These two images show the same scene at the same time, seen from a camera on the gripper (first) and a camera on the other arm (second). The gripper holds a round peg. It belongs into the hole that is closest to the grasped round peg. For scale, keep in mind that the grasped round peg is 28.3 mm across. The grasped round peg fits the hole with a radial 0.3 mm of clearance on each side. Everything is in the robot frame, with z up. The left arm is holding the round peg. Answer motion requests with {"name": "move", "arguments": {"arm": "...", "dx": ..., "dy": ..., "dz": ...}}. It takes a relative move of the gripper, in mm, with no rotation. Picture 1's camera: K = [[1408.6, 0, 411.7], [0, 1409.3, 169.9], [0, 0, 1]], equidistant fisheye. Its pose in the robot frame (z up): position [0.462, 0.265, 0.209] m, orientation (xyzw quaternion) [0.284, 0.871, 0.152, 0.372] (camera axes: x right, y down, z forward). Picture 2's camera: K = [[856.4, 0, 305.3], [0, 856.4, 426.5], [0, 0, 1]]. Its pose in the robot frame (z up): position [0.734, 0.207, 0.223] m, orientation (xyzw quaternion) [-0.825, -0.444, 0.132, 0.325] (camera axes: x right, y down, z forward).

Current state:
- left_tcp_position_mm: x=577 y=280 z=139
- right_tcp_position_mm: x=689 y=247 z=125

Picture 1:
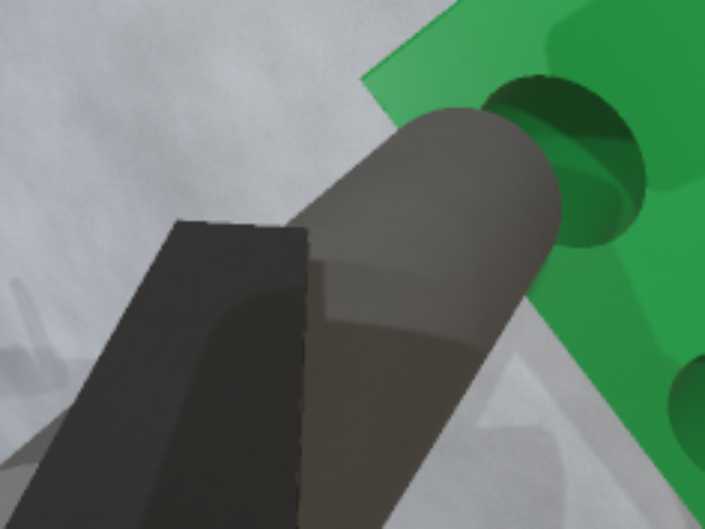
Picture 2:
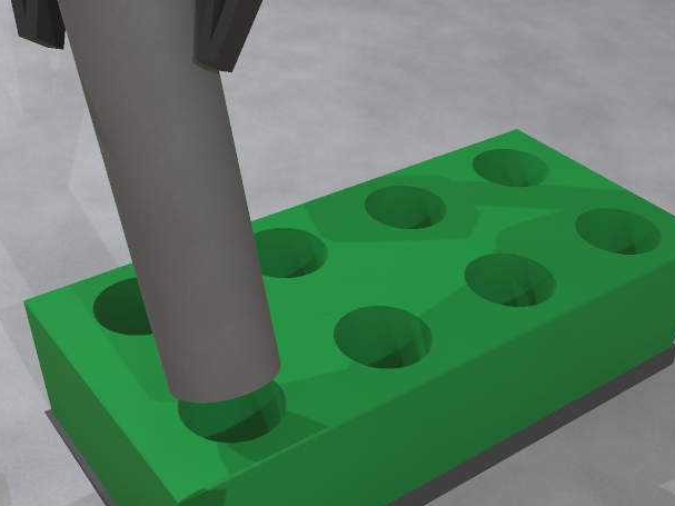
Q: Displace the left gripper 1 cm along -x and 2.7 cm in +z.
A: {"name": "move", "arguments": {"arm": "left", "dx": -10, "dy": 0, "dz": 27}}
